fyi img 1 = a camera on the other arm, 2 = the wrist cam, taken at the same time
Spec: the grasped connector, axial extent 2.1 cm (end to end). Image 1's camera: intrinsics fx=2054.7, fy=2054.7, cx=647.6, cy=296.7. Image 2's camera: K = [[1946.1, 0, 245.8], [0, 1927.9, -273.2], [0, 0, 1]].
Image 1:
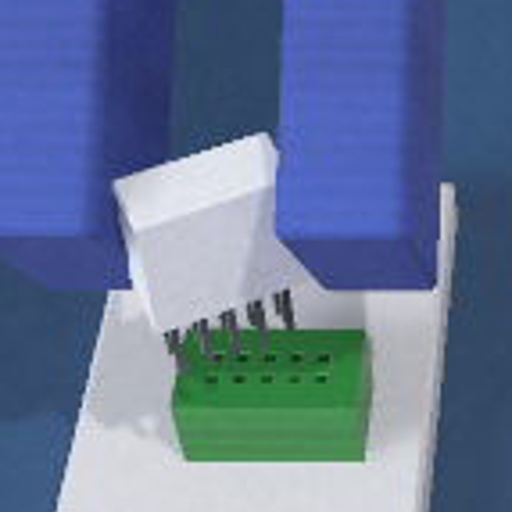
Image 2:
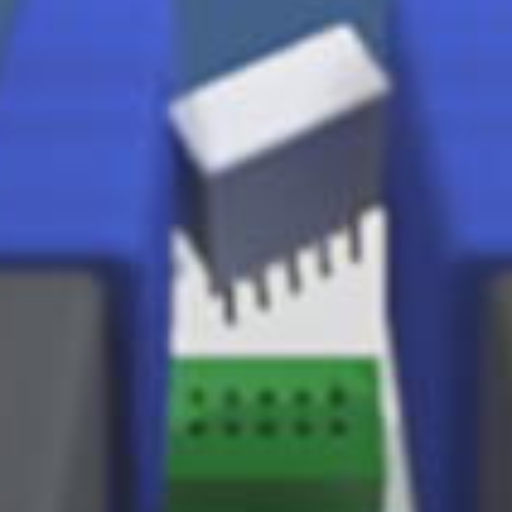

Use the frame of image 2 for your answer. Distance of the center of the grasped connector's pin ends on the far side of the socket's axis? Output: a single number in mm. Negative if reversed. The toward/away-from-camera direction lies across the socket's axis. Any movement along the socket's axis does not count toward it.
5.1
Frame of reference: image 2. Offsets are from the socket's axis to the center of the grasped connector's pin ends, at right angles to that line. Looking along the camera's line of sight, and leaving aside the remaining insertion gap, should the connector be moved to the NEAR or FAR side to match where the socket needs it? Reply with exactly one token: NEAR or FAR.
NEAR
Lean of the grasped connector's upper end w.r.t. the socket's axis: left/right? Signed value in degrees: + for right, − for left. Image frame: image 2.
-2
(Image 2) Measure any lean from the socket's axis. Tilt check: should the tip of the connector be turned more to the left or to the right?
left
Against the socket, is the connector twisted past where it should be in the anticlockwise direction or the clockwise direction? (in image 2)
anticlockwise
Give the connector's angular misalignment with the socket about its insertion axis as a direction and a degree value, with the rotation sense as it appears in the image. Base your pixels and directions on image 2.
anticlockwise 29 deg
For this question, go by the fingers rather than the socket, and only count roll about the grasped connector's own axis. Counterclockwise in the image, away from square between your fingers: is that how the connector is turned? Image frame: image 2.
Yes
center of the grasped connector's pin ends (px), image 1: (231, 341)
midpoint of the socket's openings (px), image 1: (269, 367)
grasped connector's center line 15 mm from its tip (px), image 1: (210, 226)
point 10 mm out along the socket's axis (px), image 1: (253, 297)
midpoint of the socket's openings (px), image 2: (266, 412)
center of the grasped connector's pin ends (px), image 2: (285, 277)
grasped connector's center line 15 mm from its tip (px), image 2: (279, 150)
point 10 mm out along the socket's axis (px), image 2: (266, 338)
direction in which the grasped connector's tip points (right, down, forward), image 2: [0.04, 0.75, 0.66]
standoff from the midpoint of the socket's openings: 9.7 mm
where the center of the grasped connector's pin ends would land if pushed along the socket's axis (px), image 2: (283, 350)
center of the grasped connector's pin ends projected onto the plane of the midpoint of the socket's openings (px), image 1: (247, 409)
